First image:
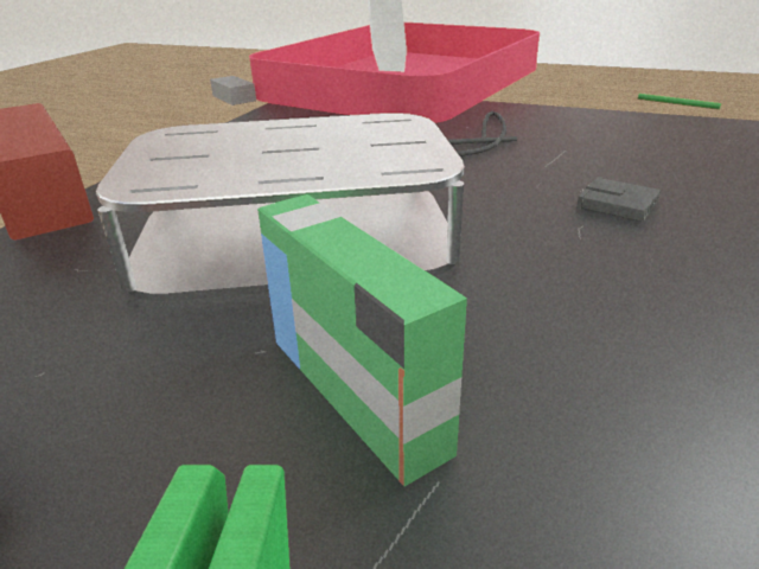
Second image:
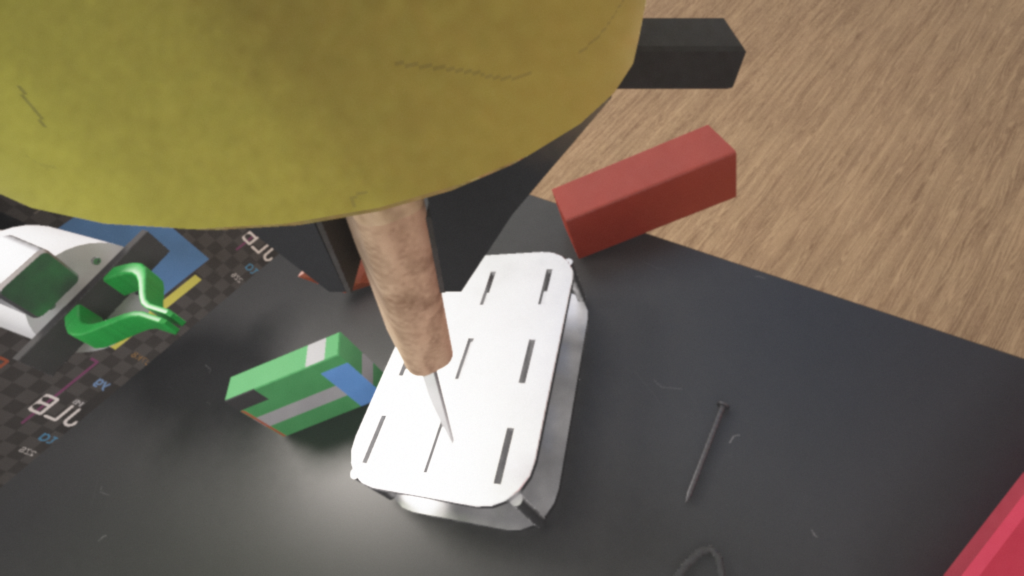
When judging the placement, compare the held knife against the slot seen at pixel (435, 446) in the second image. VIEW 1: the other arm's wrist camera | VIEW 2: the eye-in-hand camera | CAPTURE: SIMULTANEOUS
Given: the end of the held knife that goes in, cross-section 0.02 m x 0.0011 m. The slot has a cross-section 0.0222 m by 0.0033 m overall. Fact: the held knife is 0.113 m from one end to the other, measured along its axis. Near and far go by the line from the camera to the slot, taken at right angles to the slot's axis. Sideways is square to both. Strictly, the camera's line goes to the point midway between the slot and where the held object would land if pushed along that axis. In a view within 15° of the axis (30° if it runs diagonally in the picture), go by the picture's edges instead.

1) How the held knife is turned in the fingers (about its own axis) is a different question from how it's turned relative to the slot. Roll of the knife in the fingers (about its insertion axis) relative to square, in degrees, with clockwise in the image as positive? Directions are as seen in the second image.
-30.3°
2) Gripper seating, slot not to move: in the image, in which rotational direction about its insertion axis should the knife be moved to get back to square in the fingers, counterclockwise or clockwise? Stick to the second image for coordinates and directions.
Clockwise
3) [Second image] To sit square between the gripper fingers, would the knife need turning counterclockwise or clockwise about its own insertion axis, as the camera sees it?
Clockwise
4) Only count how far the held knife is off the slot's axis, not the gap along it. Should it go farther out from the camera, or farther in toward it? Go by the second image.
Farther out from the camera, 15 mm.
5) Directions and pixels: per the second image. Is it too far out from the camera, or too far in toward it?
Too far in toward the camera, 15 mm.
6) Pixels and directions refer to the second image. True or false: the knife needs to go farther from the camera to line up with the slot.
True
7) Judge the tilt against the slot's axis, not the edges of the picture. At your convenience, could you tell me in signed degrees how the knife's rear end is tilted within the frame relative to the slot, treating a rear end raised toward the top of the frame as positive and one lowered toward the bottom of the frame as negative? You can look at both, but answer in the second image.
+11.2°
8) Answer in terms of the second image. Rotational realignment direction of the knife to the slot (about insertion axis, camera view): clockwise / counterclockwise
clockwise
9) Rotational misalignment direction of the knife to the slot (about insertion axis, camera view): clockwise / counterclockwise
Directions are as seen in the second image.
counterclockwise
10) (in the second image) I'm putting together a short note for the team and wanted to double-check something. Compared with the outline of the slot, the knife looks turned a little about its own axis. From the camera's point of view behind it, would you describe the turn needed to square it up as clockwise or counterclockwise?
Clockwise
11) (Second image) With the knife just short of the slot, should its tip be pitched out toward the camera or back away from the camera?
Out toward the camera
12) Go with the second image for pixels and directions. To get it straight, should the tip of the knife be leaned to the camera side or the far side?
Lean it 15.9° to the camera side.
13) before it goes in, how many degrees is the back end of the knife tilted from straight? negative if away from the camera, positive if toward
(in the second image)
+15.9°
